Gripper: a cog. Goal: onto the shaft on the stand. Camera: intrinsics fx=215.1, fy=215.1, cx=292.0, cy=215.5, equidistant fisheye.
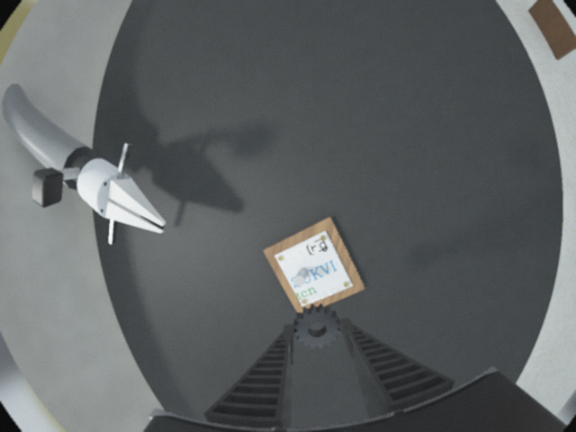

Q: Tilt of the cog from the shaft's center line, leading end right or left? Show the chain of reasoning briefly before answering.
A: Leading end at [316, 323]
10 mm back along its center line: [317, 330]
If it were straight, that would be at [314, 331]
The difference has a component of 2.5 px right
At about 1.51 px/mm, that's 2.5 / 1.51 = 1.7 mm
Its rear end leans asin(1.7 / 10) = 10° that way, so its leading end points left
Final answer: left
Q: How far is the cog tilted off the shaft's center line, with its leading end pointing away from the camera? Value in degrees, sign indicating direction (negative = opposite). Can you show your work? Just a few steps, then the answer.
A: Leading end at [316, 323]
10 mm back along its center line: [317, 330]
If it were straight, that would be at [314, 331]
The difference has a component of 1.5 px towards the camera
At about 1.21 px/mm, that's 1.5 / 1.21 = 1.2 mm
Its rear end leans asin(1.2 / 10) = 7° that way, so its leading end points away from the camera
Final answer: 7
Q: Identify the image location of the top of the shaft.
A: [299, 281]
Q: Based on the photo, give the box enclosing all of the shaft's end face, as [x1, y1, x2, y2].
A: [293, 275, 304, 286]
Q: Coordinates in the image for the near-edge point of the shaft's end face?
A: [300, 276]
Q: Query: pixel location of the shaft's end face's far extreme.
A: [297, 285]
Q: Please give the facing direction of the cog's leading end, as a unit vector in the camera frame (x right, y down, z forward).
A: [0.02, -0.01, 1.00]
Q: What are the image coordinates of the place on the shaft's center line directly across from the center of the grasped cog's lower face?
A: [281, 316]
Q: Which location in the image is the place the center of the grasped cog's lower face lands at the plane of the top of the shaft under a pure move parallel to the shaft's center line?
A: [324, 284]
